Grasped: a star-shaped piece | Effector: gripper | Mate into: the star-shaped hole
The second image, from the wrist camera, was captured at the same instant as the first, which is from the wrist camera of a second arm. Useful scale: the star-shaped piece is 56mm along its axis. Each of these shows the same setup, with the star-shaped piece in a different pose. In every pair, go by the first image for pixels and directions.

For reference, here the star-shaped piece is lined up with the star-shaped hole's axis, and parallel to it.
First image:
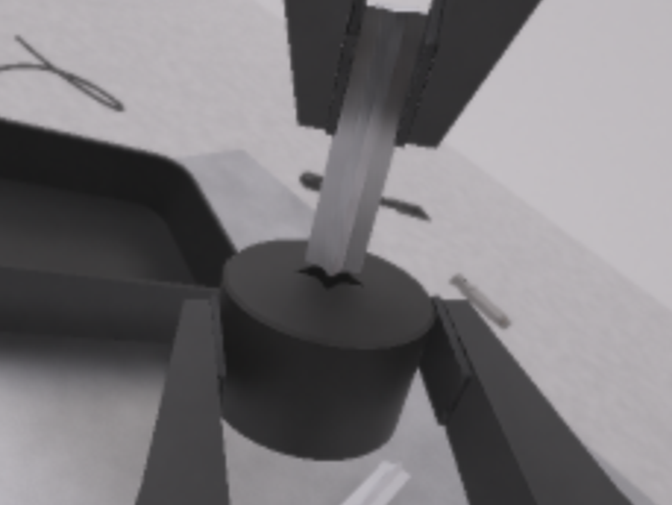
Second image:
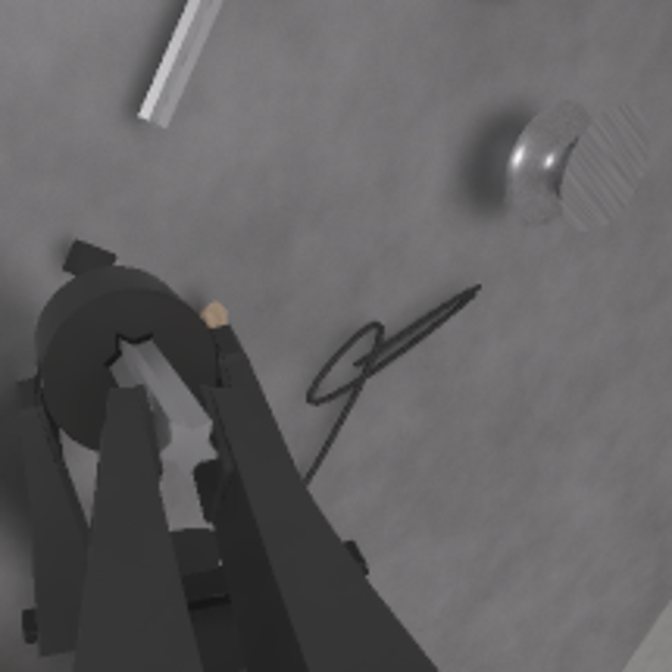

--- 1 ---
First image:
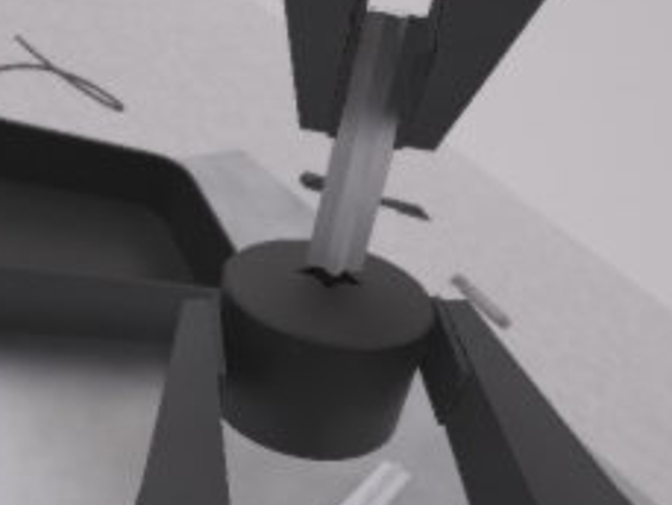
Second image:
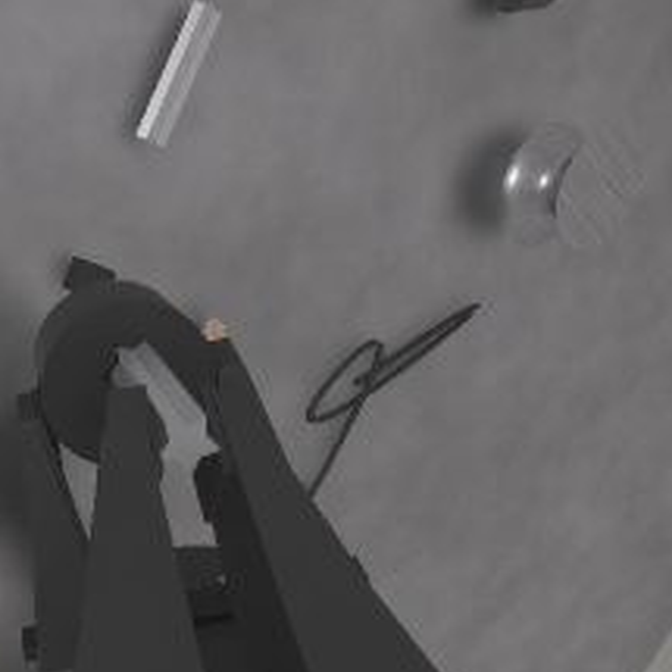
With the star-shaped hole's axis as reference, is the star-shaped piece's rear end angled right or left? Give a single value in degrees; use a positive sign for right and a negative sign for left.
0
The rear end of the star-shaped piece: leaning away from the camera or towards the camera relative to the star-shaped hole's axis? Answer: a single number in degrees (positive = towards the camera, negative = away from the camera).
0
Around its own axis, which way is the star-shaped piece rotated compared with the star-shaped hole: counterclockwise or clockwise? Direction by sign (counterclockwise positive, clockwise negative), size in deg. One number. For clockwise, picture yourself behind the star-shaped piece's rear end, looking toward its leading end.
10
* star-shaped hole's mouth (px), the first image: (330, 273)
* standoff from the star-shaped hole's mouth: 1.7 mm

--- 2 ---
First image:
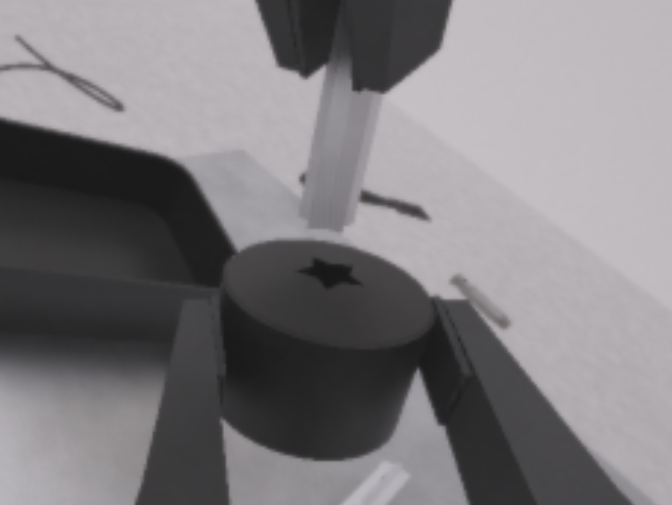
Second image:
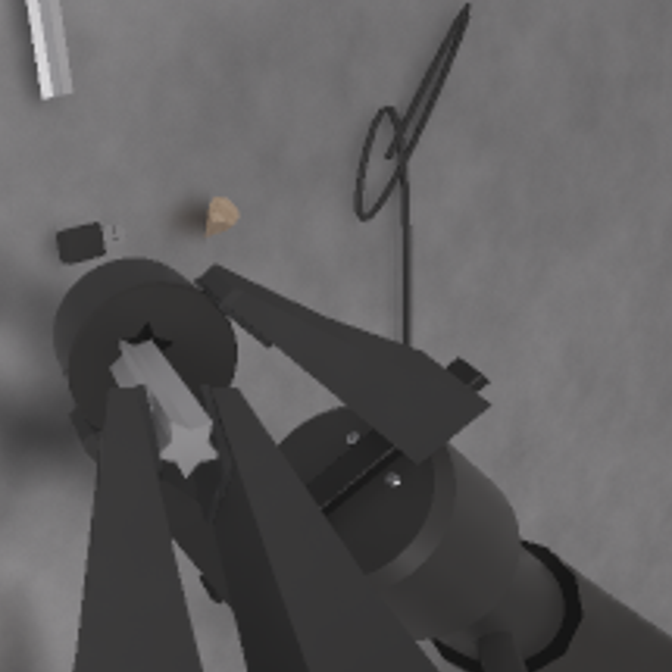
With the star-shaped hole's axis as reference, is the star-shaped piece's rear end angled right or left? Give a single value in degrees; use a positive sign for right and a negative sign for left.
-1
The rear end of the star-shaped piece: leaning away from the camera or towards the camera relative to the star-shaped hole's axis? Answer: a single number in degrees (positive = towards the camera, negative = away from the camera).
-3
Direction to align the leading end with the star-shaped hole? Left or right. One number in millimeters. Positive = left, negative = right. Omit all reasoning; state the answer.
-3.9
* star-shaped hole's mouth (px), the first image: (330, 273)
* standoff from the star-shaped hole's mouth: 10.6 mm

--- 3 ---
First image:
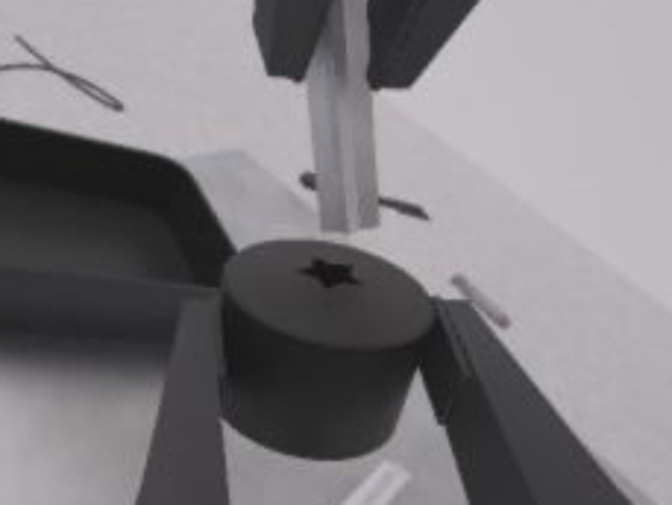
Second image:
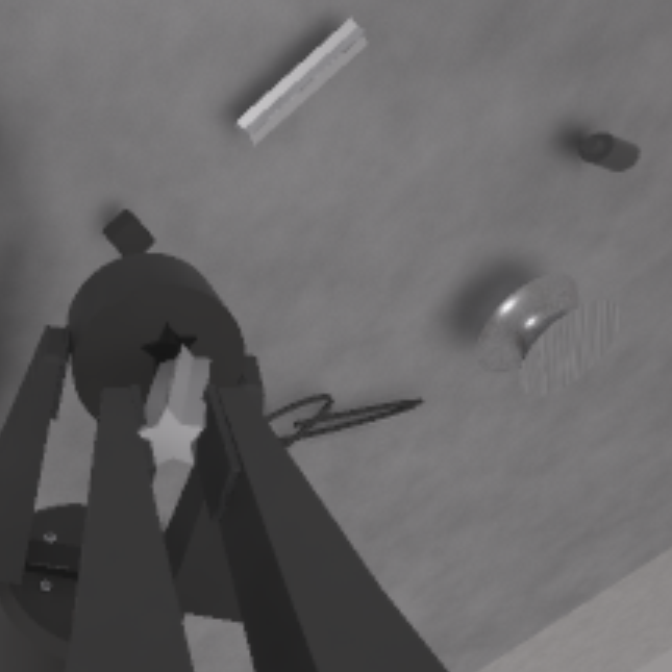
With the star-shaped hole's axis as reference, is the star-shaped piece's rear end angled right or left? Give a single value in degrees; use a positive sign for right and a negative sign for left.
-17
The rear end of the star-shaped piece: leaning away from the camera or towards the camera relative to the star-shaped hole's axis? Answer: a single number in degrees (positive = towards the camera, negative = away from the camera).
-2
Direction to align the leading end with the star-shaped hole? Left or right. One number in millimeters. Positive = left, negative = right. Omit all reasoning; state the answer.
1.8
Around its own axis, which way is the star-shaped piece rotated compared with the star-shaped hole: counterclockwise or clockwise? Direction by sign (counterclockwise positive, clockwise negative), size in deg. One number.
0
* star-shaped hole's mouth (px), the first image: (330, 273)
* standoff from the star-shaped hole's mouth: 12.4 mm

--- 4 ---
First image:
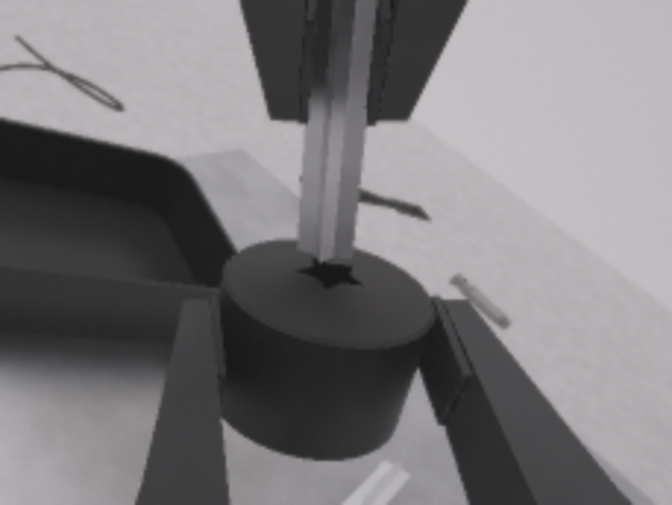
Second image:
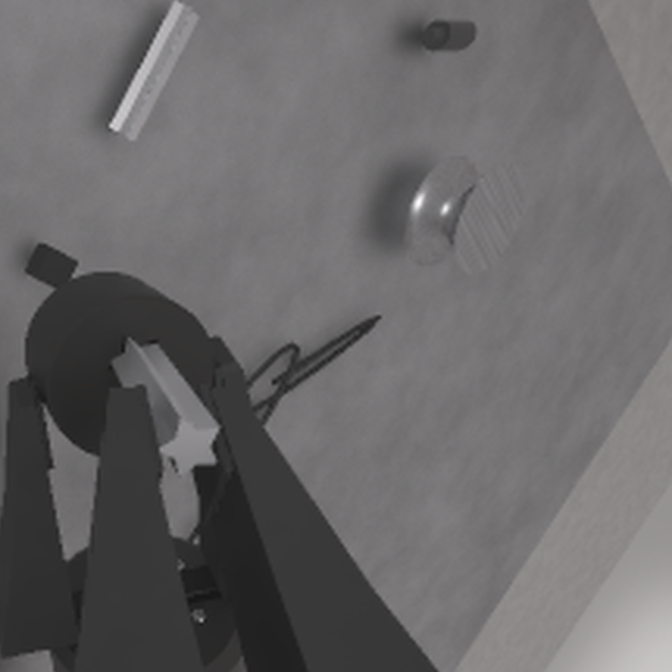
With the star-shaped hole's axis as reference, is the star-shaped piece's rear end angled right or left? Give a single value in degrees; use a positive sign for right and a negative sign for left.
-8
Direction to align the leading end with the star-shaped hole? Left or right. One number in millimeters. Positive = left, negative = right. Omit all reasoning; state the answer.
-2.2
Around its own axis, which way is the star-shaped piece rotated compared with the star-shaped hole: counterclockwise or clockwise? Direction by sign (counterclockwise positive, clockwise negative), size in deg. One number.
-8
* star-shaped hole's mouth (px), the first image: (330, 273)
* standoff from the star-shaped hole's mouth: 4.6 mm

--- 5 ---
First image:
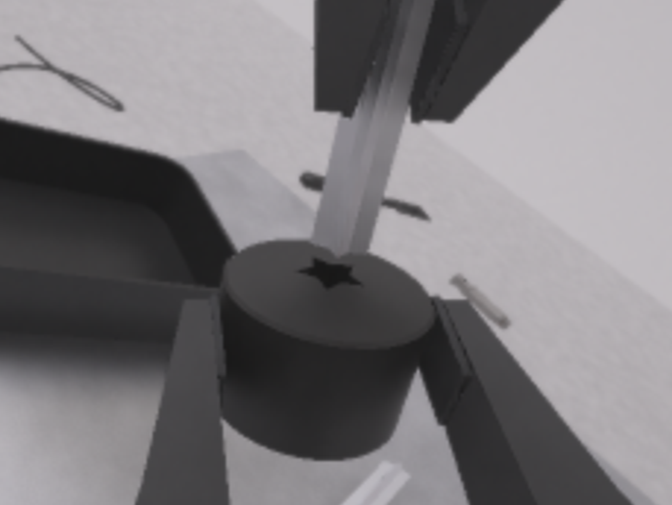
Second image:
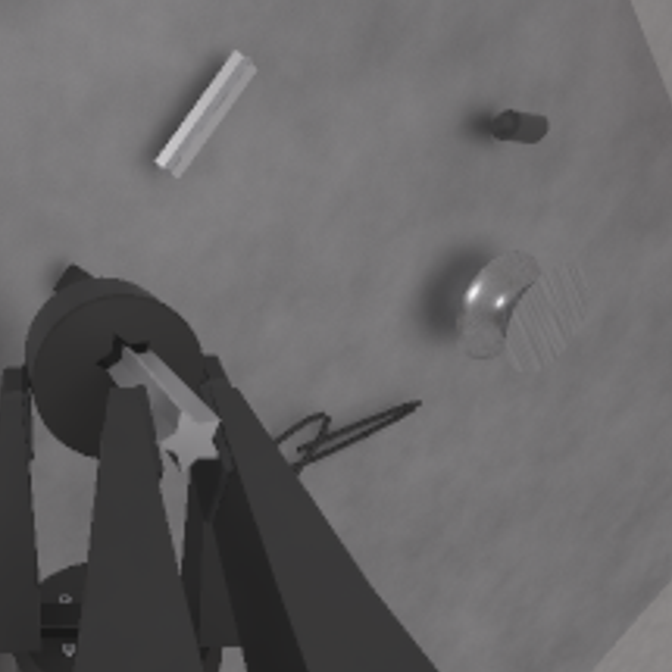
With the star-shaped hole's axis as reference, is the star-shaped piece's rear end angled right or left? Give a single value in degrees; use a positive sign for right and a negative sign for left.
0
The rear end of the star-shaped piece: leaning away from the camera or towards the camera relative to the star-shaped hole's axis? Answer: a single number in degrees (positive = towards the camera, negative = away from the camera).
0
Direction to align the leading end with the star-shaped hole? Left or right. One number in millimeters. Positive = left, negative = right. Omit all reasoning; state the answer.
0.4
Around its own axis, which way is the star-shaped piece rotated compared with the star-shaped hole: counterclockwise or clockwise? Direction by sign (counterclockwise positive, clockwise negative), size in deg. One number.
0
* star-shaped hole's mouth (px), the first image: (330, 273)
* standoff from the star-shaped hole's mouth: 7.5 mm
